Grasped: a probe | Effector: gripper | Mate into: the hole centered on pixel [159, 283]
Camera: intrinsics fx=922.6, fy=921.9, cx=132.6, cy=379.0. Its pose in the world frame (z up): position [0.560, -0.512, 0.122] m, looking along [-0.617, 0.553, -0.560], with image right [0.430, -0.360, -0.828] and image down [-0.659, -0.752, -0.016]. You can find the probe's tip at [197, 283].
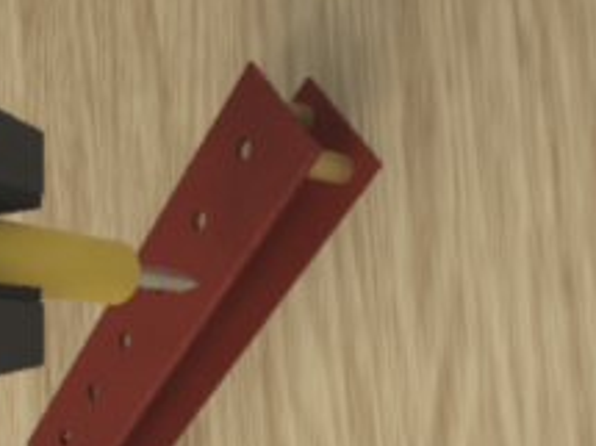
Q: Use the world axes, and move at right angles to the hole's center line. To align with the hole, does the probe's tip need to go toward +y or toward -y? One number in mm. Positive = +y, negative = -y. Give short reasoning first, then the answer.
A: Move toward the bottom of the picture ≈ 0.6 mm, along [-0.76, -0.65, 0.00]
Move further from the camera ≈ 20.2 mm, along [-0.65, 0.76, 0.00]
y: 0.6 × -0.65 + 20.2 × 0.76 = 15.0 mm
=> 15.0
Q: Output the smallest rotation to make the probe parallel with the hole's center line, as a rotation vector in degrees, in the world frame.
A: [-12, -12, 0]
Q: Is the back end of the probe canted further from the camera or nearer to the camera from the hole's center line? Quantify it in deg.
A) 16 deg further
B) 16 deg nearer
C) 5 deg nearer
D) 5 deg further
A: B
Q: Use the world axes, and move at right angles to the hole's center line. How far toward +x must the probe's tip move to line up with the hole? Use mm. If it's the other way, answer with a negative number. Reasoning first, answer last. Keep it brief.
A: Move toward the bottom of the picture ≈ 0.6 mm, along [-0.76, -0.65, 0.00]
Move further from the camera ≈ 20.2 mm, along [-0.65, 0.76, 0.00]
x: 0.6 × -0.76 + 20.2 × -0.65 = -13.6 mm
=> -13.6
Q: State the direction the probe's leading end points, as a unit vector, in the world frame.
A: [-0.20, 0.20, -0.96]
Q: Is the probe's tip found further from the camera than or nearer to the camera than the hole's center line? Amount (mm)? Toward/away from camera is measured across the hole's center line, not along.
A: nearer, 20.2 mm
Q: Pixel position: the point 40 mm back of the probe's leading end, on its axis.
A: [34, 261]
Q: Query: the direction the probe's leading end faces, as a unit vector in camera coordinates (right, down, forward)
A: [0.63, 0.00, 0.77]
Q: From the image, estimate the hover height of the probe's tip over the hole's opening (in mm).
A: 6.1 mm
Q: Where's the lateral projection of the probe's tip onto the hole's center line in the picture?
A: [133, 281]
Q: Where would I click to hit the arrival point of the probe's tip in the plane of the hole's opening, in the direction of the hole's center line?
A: [224, 286]
